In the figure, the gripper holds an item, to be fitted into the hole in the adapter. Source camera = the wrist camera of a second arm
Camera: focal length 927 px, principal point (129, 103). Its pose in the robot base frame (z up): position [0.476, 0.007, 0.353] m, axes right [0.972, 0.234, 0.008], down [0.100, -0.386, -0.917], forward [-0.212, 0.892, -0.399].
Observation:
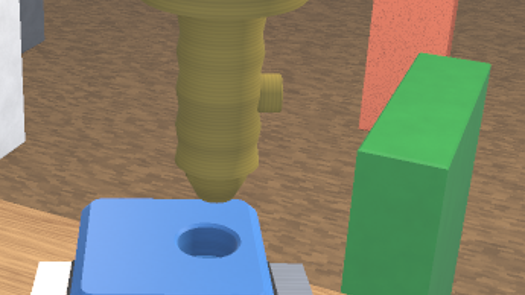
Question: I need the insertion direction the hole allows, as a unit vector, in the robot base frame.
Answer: [0.01, 0.00, -1.00]
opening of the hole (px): (207, 240)

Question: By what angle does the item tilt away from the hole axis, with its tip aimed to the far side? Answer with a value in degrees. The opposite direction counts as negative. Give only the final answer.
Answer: 0.6
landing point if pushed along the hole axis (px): (213, 247)

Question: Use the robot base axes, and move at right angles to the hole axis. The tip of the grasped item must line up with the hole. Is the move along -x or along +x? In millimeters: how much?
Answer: 1 mm -x

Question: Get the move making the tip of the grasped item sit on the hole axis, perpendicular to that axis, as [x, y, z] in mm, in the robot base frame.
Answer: [-1.4, 2.1, 0.0]
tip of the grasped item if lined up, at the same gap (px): (209, 186)
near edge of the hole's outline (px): (206, 256)
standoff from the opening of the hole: 10 mm
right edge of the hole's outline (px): (237, 241)

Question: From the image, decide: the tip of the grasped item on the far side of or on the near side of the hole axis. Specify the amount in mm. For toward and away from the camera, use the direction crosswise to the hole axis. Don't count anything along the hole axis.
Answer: 2 mm to the near side
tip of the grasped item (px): (215, 193)
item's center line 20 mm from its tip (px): (219, 79)
